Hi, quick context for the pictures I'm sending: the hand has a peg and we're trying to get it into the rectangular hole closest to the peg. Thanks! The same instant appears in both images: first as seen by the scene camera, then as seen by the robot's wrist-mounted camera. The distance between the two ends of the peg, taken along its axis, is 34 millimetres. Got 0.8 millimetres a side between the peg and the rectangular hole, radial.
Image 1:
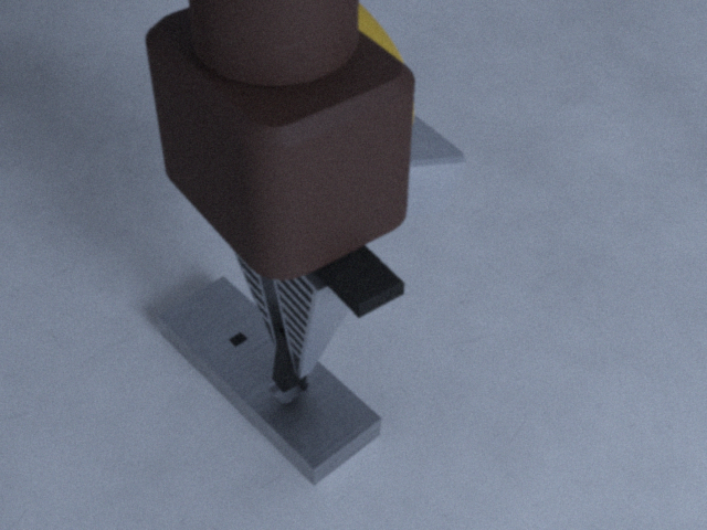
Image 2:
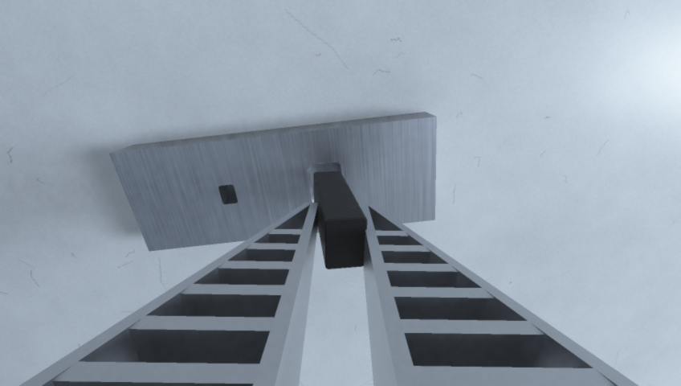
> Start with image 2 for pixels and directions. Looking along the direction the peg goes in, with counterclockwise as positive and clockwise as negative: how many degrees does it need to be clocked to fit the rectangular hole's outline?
7°

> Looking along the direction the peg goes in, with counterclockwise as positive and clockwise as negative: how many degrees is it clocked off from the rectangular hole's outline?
-7°

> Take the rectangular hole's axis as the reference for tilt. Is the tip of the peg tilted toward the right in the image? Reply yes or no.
no

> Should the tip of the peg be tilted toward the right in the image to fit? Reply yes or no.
yes

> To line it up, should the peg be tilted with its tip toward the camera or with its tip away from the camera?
Tilt it 2° with its tip toward the camera.

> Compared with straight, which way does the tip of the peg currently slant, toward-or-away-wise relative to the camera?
Away from the camera

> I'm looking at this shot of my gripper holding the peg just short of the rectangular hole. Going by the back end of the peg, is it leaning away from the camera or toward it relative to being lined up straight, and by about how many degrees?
Toward the camera, 2°
